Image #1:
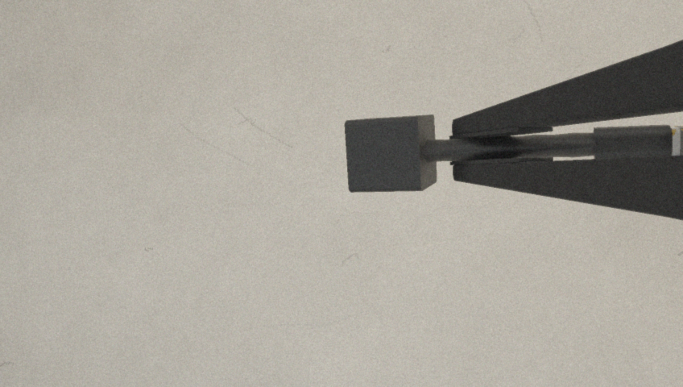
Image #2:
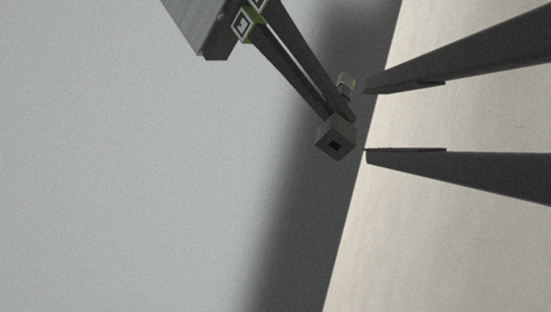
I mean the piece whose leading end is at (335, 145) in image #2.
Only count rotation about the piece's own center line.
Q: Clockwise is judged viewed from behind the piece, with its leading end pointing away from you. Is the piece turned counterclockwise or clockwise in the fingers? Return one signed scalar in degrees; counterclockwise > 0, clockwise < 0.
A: +6
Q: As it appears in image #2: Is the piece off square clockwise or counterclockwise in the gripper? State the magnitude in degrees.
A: 6° clockwise
